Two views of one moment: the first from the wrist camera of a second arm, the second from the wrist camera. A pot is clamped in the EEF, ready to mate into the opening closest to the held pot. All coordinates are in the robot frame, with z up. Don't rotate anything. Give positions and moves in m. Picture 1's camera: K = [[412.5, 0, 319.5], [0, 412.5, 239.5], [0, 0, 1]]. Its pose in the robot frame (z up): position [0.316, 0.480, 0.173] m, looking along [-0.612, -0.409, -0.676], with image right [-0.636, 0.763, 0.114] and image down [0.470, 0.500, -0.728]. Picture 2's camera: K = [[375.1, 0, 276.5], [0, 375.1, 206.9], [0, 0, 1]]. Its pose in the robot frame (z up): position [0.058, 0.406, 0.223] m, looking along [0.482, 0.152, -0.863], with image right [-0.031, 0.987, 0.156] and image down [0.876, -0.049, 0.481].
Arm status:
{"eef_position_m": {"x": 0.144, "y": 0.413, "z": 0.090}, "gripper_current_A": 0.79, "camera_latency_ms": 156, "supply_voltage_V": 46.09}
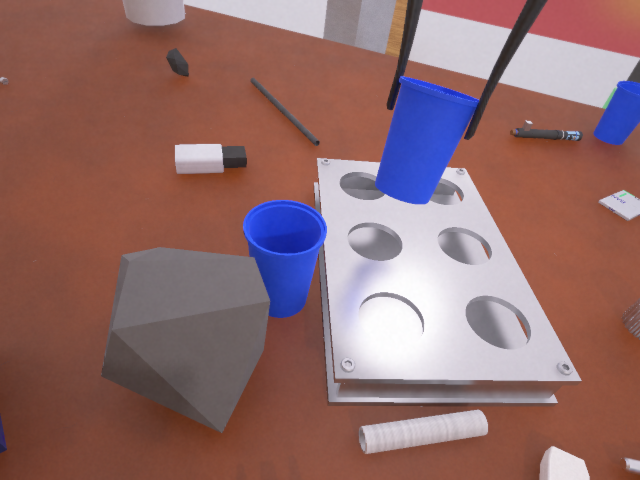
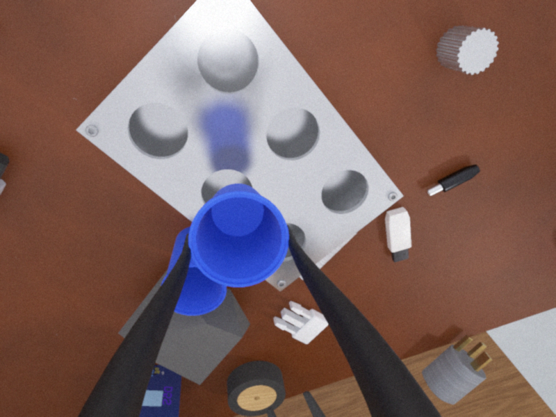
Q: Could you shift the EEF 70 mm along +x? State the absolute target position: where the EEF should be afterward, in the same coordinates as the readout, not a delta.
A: {"x": 0.214, "y": 0.413, "z": 0.090}
